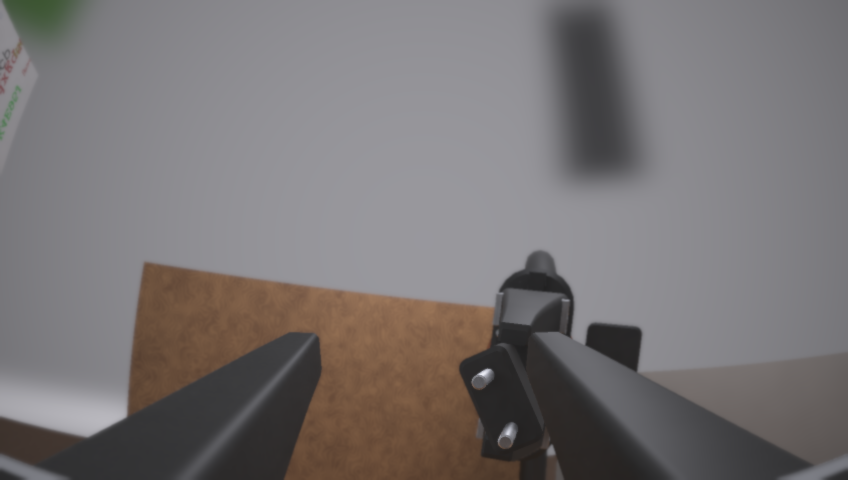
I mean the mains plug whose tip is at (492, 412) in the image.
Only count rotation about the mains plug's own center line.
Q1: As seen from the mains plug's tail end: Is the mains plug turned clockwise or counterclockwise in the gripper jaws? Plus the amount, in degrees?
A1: clockwise, 32°
